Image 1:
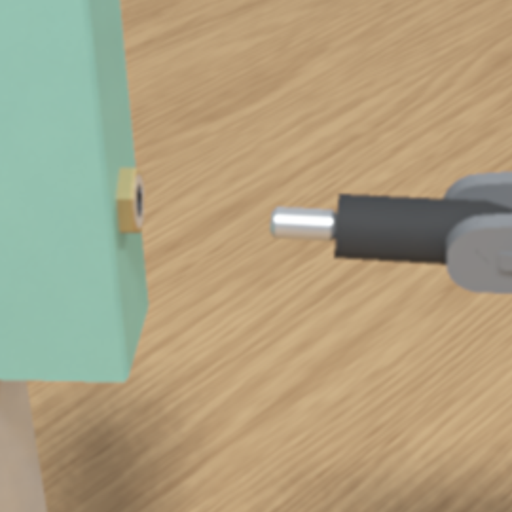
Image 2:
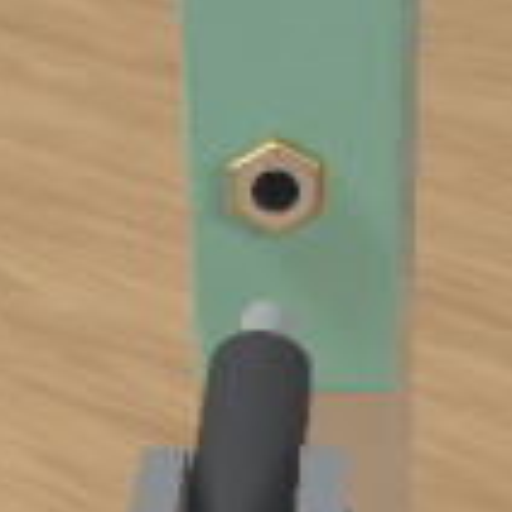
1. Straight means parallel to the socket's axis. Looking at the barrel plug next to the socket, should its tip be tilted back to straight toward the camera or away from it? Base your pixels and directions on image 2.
Its tip should be tilted back away from the camera.
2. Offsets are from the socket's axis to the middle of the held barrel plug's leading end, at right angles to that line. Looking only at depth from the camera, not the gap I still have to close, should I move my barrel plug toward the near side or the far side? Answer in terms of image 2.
Toward the near side.
